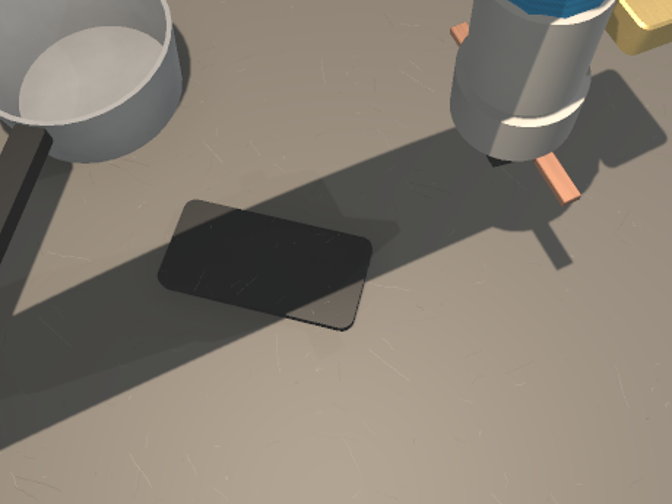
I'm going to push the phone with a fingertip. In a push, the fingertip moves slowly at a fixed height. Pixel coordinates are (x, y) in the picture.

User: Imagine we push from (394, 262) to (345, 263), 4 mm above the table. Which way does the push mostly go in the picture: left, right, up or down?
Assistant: left

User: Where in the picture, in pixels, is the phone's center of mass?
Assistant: (266, 263)

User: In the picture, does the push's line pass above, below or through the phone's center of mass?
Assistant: Through it

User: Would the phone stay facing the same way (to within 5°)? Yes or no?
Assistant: Yes
